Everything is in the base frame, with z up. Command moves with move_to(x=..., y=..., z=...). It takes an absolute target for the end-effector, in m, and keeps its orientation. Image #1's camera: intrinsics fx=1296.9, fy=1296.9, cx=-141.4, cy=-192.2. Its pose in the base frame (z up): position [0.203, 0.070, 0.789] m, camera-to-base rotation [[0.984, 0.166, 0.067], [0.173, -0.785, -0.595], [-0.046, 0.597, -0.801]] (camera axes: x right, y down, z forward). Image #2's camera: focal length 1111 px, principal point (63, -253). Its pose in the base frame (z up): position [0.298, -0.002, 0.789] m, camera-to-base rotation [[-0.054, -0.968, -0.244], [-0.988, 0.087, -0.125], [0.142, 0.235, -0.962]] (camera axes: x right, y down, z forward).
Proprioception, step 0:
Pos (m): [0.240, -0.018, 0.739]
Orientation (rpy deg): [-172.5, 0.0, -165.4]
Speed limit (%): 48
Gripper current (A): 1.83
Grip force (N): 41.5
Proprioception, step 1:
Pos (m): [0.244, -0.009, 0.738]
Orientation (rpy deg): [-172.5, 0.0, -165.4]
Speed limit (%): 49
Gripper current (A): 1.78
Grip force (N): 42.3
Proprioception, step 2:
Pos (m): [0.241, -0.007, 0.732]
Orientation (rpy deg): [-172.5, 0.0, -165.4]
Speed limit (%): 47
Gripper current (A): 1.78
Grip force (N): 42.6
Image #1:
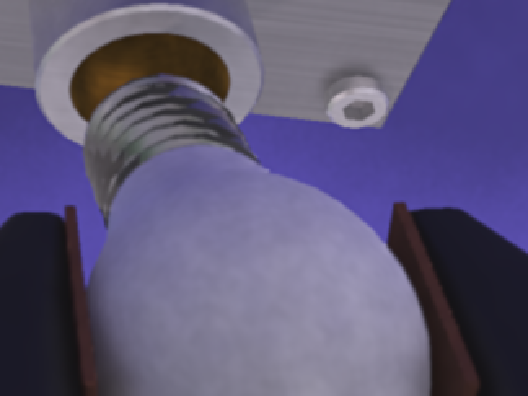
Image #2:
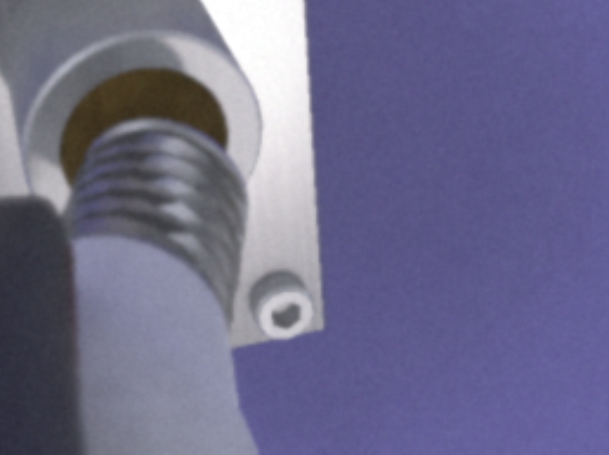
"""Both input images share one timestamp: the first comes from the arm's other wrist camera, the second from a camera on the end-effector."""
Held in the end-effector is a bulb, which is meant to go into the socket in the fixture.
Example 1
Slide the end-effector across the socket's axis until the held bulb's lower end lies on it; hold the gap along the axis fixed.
move_to(x=0.241, y=-0.007, z=0.732)

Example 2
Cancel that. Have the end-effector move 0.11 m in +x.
move_to(x=0.351, y=-0.007, z=0.732)
